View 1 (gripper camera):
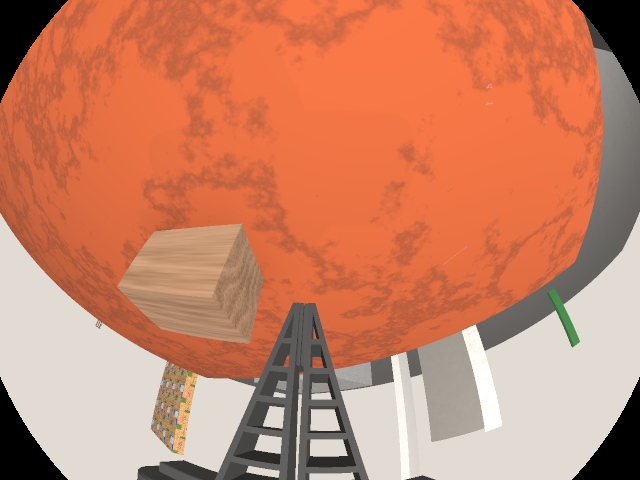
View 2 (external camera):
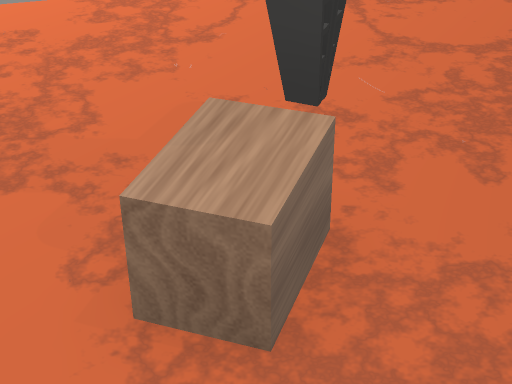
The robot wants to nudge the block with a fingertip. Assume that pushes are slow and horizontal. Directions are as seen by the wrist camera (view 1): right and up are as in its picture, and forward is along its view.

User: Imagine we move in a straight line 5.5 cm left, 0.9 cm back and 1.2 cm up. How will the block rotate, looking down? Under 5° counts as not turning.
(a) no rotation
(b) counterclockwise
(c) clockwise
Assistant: b

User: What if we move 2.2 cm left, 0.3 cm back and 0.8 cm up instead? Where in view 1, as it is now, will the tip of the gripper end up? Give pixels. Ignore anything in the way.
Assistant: [265, 296]

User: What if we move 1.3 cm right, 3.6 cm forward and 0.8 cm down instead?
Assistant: [326, 304]

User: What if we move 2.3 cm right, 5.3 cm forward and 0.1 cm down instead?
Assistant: [339, 289]

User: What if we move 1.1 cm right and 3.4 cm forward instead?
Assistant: [323, 294]
